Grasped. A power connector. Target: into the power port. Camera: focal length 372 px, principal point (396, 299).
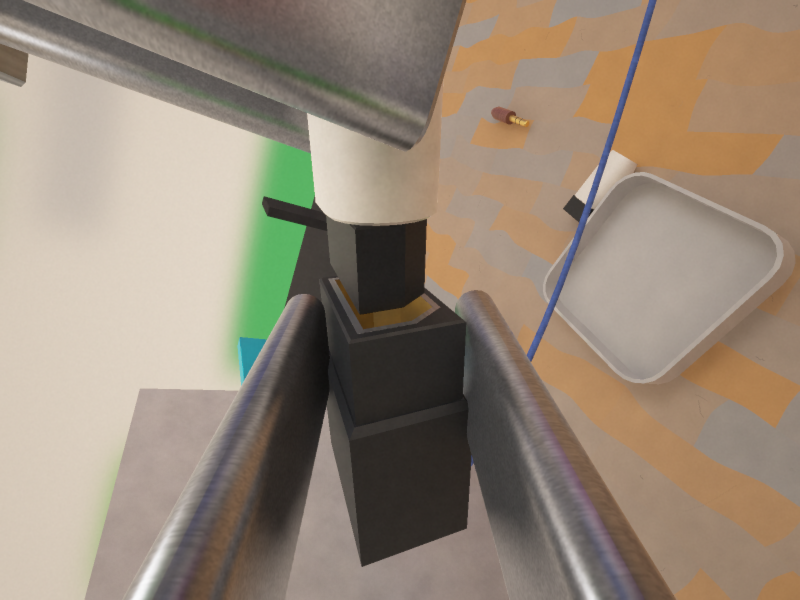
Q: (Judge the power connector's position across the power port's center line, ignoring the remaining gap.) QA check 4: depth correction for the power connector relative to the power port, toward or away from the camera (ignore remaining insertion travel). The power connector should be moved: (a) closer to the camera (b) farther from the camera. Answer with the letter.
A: a

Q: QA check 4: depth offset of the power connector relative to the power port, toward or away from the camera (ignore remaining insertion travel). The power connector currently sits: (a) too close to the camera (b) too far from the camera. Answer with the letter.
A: b

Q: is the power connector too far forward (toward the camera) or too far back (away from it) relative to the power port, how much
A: too far back, 2.8 mm

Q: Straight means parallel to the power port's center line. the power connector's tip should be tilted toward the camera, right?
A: yes

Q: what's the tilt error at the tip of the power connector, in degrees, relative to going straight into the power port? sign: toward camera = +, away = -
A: -4.0°

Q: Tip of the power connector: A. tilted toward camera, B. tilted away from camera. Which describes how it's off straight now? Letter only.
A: B

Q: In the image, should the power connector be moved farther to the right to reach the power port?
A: Yes

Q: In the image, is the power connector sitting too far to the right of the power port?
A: No
